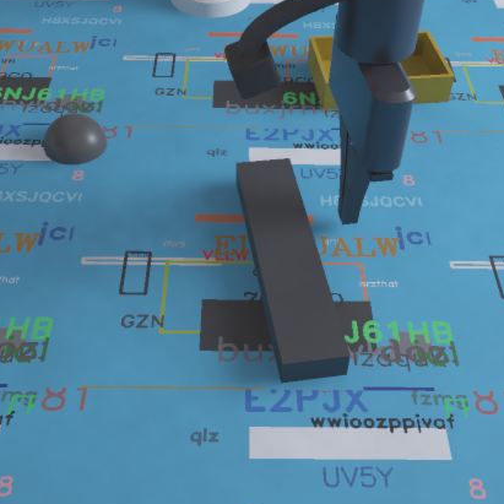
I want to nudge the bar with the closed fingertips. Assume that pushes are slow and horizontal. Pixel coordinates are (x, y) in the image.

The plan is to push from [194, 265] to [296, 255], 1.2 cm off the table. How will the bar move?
It slides along with almost no turn.

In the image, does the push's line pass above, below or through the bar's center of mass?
Through it

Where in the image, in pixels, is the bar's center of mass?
[285, 257]
